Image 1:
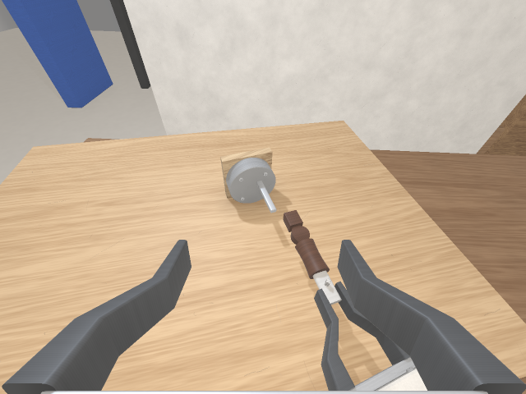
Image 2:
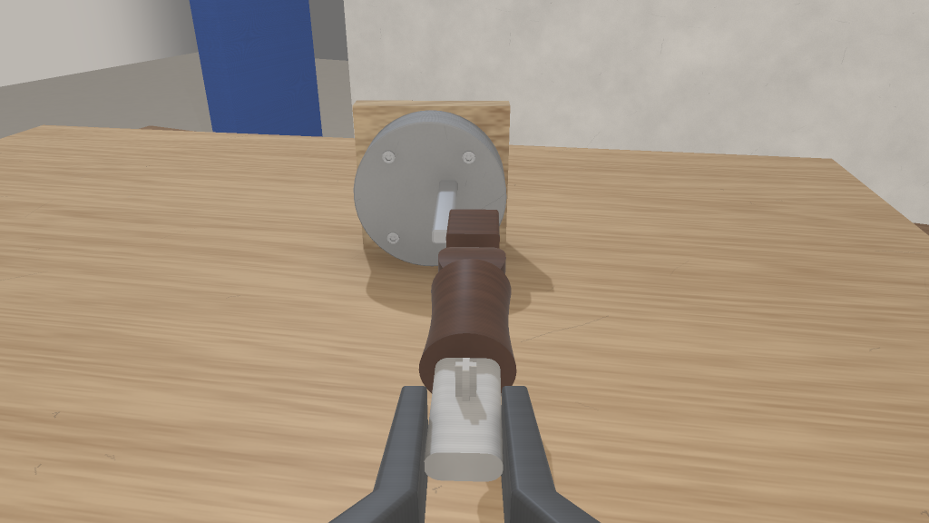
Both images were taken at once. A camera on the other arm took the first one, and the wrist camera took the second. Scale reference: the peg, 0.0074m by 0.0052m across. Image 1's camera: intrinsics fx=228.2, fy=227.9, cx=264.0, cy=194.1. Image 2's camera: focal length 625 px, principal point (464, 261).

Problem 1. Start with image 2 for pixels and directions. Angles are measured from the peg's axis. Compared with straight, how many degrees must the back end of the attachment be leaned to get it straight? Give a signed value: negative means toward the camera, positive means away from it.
-1.9°
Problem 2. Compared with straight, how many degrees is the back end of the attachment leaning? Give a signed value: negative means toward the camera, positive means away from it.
+1.9°
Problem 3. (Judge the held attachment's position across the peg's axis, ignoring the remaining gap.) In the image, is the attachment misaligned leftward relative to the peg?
No
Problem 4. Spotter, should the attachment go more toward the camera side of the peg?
No
